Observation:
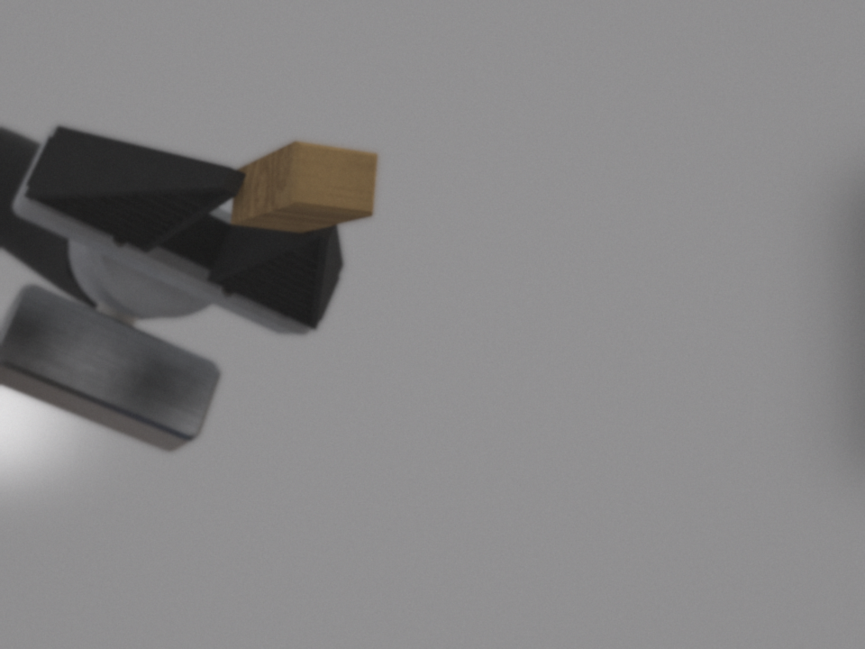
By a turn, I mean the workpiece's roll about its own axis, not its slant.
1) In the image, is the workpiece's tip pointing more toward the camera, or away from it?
Toward
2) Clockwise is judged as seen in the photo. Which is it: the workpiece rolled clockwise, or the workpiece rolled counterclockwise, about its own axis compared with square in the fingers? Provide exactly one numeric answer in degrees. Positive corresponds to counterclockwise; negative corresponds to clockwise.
19
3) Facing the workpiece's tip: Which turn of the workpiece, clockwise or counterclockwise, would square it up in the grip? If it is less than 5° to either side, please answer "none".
Clockwise
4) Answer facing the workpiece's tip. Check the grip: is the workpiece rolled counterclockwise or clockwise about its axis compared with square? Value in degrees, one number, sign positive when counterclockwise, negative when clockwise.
19
